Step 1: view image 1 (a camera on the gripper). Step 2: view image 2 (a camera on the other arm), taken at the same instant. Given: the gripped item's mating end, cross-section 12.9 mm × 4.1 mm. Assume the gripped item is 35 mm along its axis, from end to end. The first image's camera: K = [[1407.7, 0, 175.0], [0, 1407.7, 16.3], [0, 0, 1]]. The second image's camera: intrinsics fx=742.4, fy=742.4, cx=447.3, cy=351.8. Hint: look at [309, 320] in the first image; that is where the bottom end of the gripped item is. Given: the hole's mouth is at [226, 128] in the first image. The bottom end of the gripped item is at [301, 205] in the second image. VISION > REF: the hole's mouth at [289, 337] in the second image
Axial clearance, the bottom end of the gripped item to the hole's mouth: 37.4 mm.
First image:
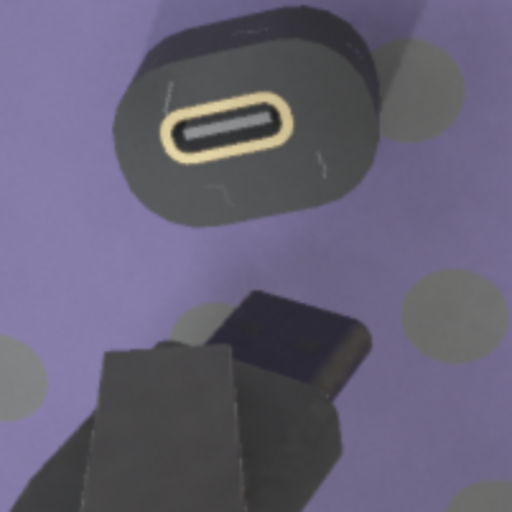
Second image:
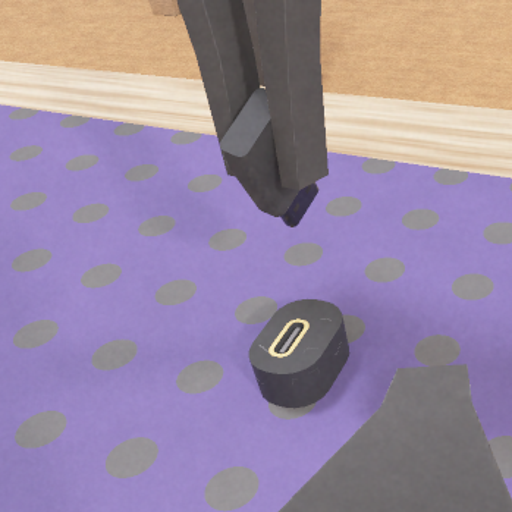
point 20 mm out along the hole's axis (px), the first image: [203, 198]
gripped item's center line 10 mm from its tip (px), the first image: [253, 389]
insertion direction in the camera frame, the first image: [0.15, -0.29, 0.95]
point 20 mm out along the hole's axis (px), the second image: [273, 281]
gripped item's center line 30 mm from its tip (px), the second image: [259, 136]
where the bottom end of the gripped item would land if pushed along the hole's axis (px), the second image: [327, 317]
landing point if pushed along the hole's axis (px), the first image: [329, 162]

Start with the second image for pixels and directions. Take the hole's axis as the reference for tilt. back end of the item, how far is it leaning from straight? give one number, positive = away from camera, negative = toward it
-26°

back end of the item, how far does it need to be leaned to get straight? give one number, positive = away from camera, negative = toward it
+26°

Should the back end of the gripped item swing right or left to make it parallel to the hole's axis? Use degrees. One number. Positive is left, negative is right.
-11

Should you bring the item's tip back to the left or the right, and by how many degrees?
The left, 11°

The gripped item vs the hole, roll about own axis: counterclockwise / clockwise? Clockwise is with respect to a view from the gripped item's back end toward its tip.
clockwise

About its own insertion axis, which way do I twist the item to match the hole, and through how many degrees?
Counterclockwise, through 12 degrees.

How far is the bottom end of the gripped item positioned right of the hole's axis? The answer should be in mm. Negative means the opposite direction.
+11.6

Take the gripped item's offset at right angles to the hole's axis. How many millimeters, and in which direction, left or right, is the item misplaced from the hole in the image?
11.6 mm, right

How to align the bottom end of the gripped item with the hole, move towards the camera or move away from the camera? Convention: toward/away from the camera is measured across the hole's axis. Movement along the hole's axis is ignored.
towards

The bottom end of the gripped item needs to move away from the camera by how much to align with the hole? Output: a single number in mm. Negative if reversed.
-4.8

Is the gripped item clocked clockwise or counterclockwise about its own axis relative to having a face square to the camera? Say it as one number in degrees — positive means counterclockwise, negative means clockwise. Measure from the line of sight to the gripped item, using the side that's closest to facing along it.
+31

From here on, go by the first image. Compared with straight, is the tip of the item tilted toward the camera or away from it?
The tip is tilted 18° toward the camera.

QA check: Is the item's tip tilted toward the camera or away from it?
The tip is tilted 18° toward the camera.
